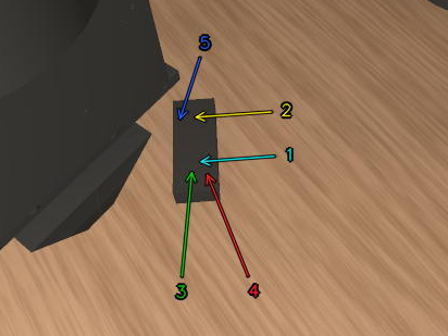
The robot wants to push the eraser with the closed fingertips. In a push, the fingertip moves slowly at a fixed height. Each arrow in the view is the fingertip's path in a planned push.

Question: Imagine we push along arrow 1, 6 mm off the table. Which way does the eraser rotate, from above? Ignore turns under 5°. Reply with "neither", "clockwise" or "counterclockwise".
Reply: clockwise
